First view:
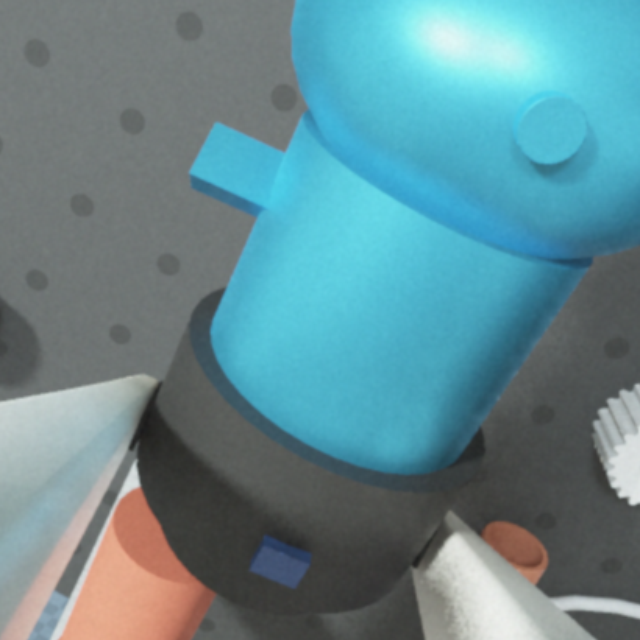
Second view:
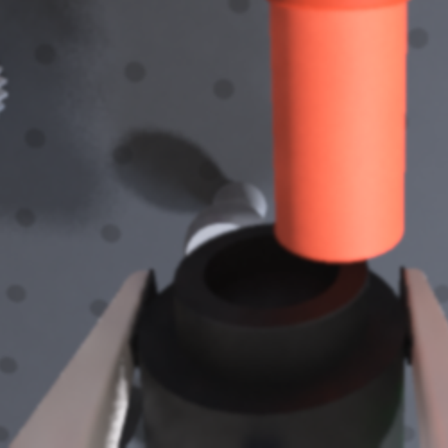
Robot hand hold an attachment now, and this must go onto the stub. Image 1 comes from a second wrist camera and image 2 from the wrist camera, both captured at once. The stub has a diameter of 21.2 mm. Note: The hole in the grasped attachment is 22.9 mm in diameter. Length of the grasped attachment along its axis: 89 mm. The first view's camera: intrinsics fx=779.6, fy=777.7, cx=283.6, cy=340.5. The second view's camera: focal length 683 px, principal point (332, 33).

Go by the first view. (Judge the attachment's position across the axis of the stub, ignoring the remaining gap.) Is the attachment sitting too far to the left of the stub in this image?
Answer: No
